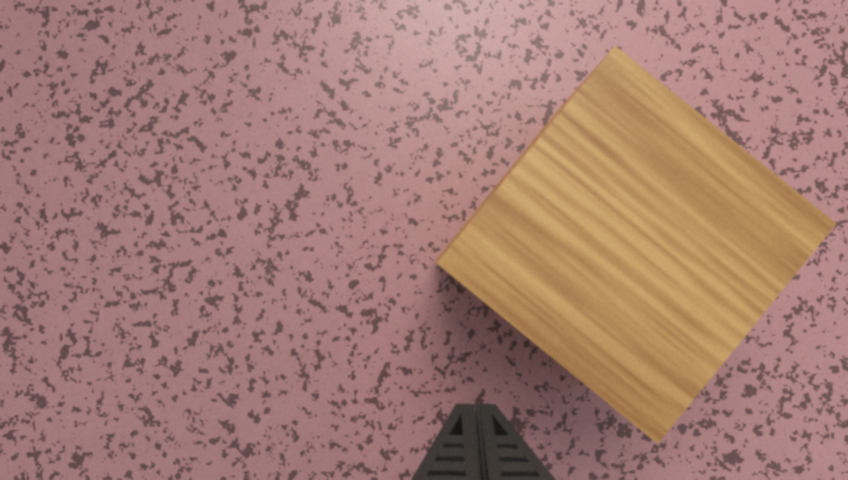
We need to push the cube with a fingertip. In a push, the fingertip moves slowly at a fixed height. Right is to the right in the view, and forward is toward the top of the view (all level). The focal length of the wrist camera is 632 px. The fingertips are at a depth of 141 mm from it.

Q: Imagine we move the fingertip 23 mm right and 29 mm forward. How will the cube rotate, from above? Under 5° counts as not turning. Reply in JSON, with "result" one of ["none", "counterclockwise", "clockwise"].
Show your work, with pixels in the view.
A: The push goes from [474, 422] to [579, 292].
In the view, it goes mostly up.
The center of mass is at [598, 245]. Projected to the push's height, it's at [623, 244].
The push's line passes through the center of mass.
Pushing up, through the center of mass, slides it with almost no turn.
Answer: {"result": "none"}
